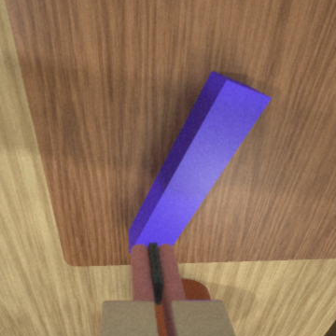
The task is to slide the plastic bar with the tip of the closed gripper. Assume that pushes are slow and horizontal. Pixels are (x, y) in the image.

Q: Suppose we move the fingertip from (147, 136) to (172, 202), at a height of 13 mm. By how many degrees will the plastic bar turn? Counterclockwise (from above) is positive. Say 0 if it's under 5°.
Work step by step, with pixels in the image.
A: In the image, it goes mostly down.
The center of mass is at (183, 180).
The push's line passes left of the center of mass.
Pushing down, left of the center of mass, turns it counterclockwise.
Answer: 15
